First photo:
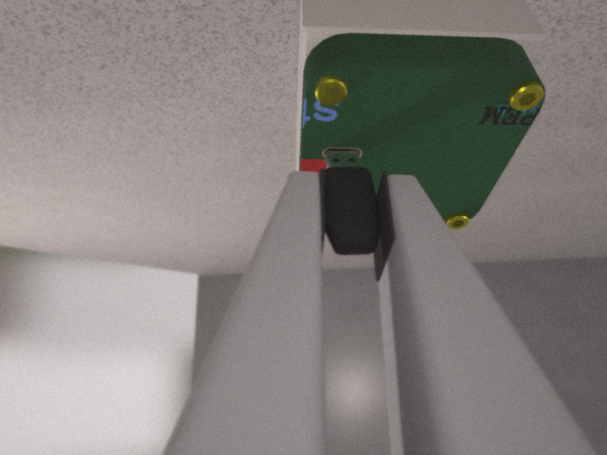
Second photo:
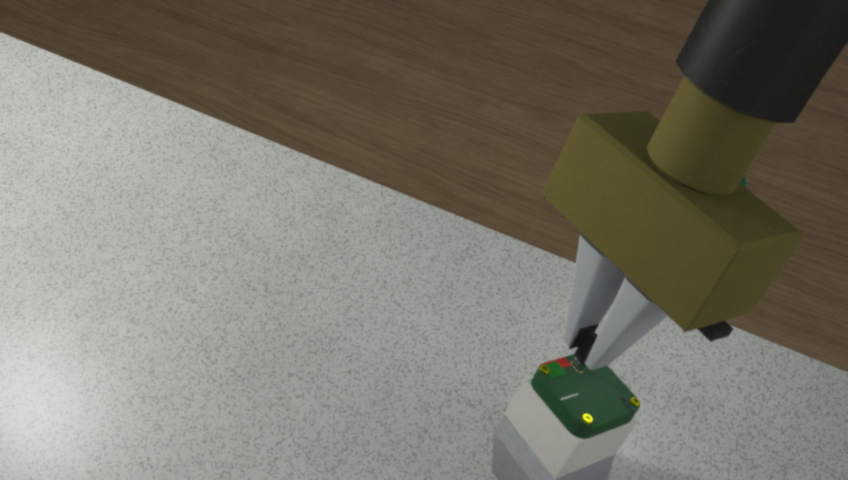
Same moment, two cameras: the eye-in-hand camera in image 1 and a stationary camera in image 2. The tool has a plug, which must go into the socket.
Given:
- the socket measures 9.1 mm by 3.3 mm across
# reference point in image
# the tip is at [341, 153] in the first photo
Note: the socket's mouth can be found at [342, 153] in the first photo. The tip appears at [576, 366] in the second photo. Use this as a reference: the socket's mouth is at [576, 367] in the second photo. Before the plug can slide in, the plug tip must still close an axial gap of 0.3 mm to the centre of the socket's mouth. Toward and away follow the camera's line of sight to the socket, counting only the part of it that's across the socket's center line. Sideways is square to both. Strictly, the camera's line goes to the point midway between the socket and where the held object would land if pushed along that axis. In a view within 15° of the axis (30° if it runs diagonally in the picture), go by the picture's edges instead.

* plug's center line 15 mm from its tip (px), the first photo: [348, 202]
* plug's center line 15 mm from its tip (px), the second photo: [587, 350]
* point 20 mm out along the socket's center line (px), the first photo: [348, 219]
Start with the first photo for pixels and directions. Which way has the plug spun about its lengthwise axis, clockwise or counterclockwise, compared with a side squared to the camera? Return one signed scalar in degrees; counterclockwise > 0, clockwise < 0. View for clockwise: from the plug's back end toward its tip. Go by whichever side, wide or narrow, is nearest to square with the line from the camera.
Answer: -12
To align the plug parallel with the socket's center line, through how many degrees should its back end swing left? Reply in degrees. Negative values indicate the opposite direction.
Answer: 2
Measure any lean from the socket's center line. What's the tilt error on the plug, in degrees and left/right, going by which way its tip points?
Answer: 2° left
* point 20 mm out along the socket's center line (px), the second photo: [589, 344]
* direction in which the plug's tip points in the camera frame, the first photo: [-0.05, -0.81, 0.58]
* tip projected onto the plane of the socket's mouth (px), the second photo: [576, 367]
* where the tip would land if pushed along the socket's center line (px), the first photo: [341, 153]
